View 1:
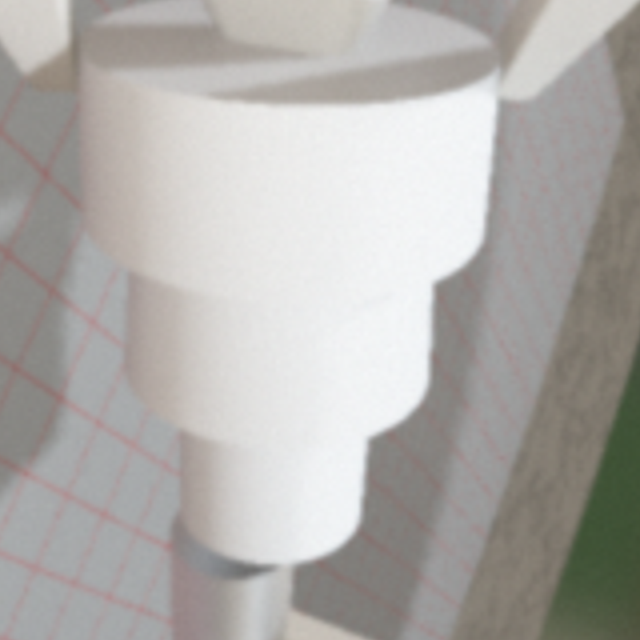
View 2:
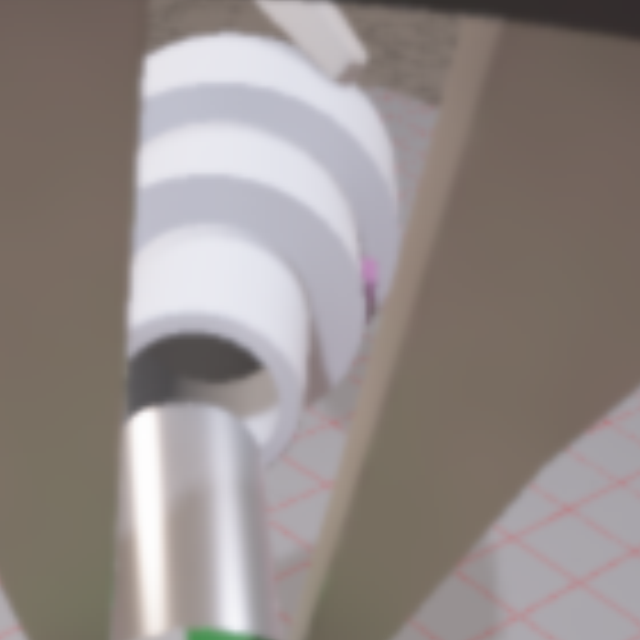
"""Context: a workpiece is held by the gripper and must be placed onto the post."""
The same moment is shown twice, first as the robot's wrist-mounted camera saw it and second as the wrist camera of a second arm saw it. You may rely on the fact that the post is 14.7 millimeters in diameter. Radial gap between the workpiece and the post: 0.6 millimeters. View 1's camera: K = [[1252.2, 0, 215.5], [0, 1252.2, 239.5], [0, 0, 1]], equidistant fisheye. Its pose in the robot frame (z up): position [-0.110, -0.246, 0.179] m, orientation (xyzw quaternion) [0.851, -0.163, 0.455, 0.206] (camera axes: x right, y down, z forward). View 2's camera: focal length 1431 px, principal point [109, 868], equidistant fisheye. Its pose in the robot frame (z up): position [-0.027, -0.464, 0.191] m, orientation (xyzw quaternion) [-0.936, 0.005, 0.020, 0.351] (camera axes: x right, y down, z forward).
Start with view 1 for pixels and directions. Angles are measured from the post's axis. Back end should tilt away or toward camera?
toward
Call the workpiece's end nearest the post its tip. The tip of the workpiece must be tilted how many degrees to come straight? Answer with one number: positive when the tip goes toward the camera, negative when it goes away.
-9°
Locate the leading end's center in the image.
[269, 509]
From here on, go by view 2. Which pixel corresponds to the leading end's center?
[197, 401]
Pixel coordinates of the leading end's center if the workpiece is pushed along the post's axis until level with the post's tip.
[200, 432]
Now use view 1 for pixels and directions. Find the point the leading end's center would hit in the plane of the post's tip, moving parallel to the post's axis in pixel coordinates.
[267, 537]
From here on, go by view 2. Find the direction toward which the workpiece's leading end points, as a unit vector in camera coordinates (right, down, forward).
[-0.14, 0.77, -0.62]
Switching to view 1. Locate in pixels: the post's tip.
[233, 532]
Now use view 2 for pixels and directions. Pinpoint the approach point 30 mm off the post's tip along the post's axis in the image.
[174, 292]
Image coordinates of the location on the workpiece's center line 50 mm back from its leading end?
[235, 193]
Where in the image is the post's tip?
[185, 463]
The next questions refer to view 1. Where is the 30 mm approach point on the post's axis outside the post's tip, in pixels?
[241, 330]
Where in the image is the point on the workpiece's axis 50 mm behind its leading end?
[287, 83]
